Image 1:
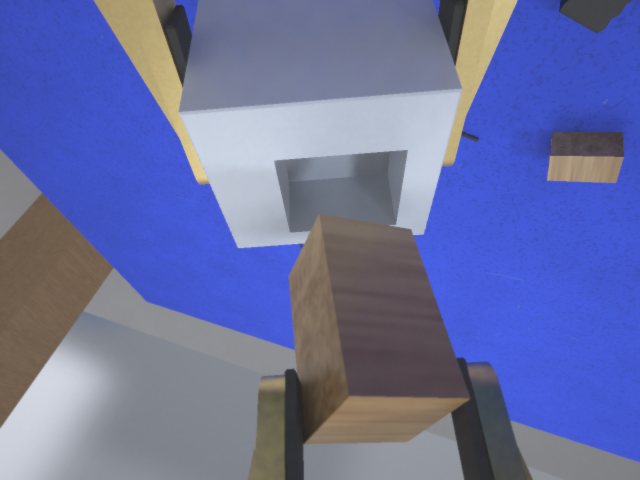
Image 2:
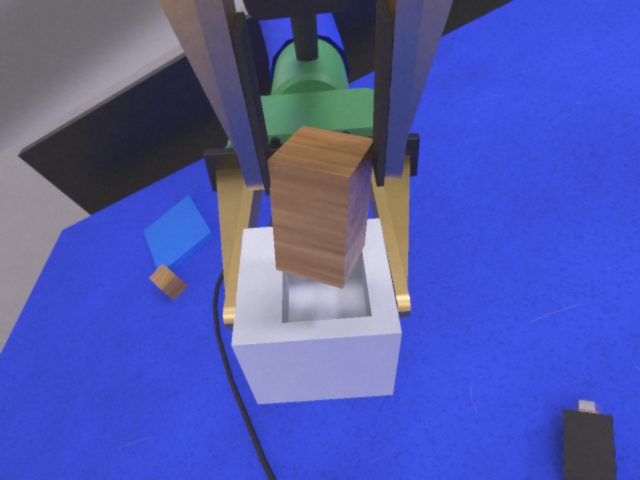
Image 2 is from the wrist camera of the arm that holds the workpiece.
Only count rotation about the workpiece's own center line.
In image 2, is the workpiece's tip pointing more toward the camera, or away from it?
away
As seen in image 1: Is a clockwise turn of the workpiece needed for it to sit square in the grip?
no
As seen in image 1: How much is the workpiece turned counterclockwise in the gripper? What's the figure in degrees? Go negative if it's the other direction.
-24
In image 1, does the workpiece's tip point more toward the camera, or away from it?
away
